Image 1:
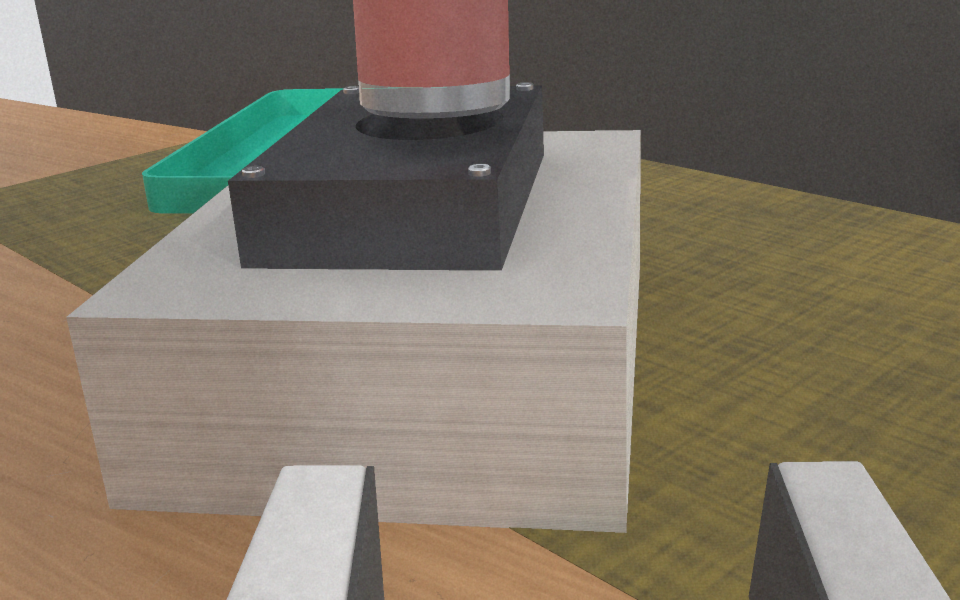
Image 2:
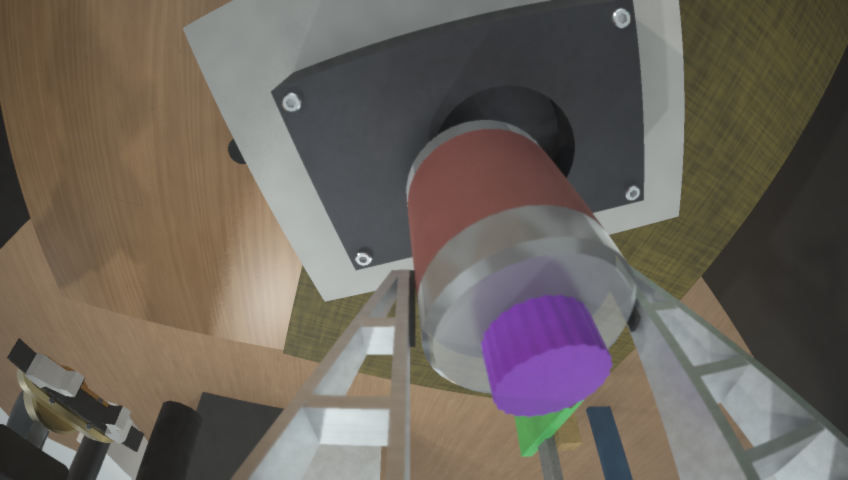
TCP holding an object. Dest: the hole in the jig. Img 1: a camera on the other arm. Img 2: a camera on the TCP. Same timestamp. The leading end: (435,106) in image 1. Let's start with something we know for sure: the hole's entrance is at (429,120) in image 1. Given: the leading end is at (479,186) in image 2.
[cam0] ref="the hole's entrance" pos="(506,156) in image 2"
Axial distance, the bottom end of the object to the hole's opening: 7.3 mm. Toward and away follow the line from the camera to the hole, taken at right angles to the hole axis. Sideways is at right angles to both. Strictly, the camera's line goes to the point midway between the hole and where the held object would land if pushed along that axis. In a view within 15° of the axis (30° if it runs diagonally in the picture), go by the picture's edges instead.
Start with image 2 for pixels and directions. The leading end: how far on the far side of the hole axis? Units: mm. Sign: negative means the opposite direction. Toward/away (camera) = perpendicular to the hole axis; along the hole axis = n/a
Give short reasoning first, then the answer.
Image 2: leading end at (479,186), hole at (506,156)
Image 1: leading end at (435,106), hole at (429,120)
Let g be the gap along the axis, d the offset away from image 2's camera, and s the offset to the right in image 2
s ≈ -11.7 mm
In image 2 it looks 5.2 mm out along the axis: 0.46 g + 0.89 d + 0.08 s = 5.2
In image 1 it looks 4.3 mm out along the axis: 0.97 g - 0.02 d + 0.23 s = 4.3
Solving: g = 7.3 mm, d = 3.1 mm
Answer: 3.1

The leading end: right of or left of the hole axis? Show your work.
Leading end at (479,186), hole at (506,156)
Gap along the axis ≈ 7.3 mm
Pushed straight in, it lands at (476,176)
Its miss has a component of 35.3 px left
Scale that way ≈ 3.02 px/mm
Offset = 35.3 / 3.02 = 11.7 mm
Answer: Left

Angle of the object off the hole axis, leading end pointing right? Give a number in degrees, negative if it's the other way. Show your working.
Leading end at (479,186)
50 mm back along its center line: (522,296)
If it were straight, that would be at (507,298)
The difference has a component of 14.2 px right
At about 4.53 px/mm, that's 14.2 / 4.53 = 3.1 mm
Its rear end leans asin(3.1 / 50) = 4° that way, so its leading end points left
Answer: -4
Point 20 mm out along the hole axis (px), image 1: (424,58)
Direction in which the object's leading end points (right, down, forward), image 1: [0.03, 0.94, 0.34]
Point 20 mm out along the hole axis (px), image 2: (519,185)
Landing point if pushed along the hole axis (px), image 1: (436,129)

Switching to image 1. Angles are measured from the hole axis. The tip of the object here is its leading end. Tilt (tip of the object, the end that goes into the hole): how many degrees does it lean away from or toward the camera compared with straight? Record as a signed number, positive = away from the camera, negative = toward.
-3°

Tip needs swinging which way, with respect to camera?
Away from the camera.

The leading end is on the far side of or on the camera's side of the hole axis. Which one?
Camera's side

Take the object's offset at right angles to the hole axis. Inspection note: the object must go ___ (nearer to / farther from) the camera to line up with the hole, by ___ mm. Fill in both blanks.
Farther from, 12.0 mm
